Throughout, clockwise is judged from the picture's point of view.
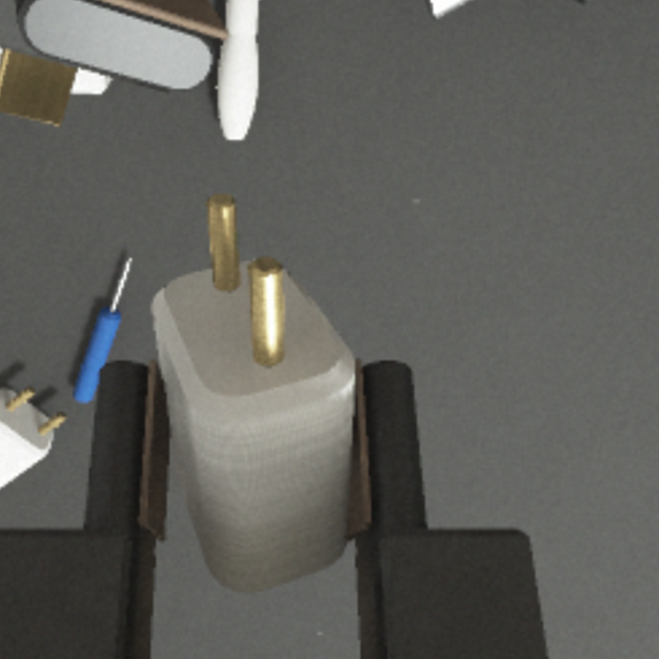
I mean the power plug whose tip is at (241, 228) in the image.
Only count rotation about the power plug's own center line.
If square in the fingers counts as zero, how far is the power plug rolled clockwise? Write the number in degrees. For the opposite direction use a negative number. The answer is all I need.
-20

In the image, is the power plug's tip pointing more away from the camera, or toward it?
toward
